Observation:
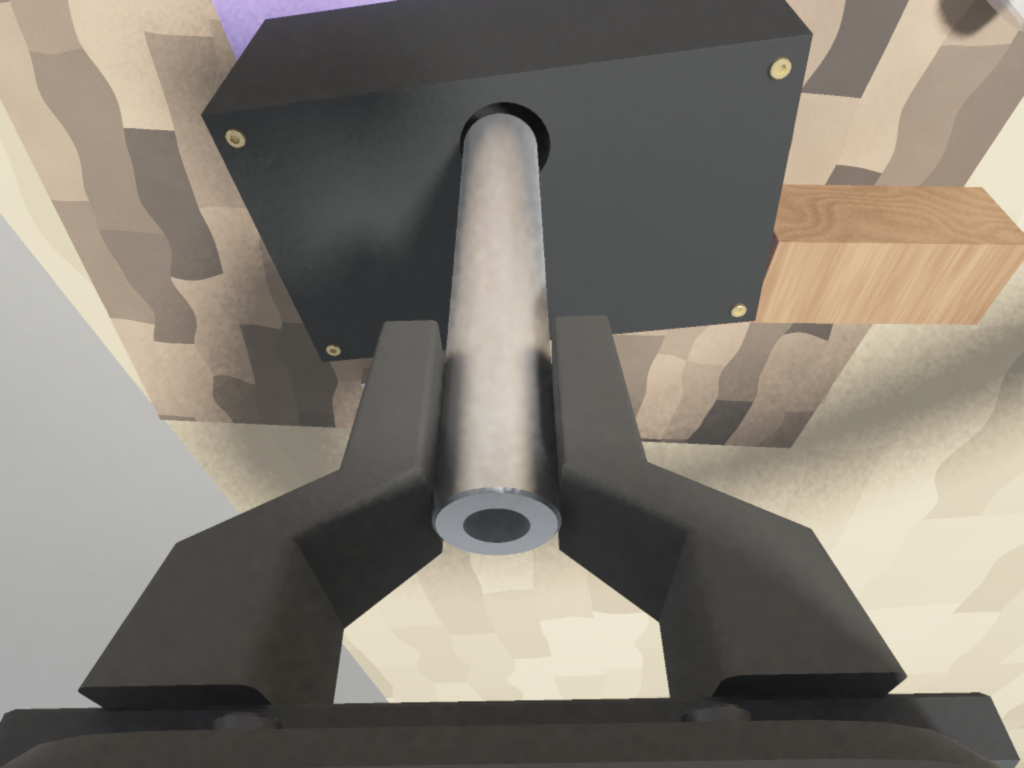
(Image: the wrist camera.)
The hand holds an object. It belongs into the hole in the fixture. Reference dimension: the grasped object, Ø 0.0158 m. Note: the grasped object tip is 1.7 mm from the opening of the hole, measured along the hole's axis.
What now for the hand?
It's lined up and straight, so push it straight in.
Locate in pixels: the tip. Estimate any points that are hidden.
(500, 149)
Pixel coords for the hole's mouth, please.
(504, 146)
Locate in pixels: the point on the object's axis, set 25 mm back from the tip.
(499, 214)
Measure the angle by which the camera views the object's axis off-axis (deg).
28 degrees
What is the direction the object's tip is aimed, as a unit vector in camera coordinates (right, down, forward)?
[-0.01, -0.74, 0.67]
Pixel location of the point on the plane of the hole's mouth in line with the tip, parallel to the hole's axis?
(500, 145)
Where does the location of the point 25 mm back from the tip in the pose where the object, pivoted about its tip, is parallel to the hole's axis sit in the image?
(499, 214)
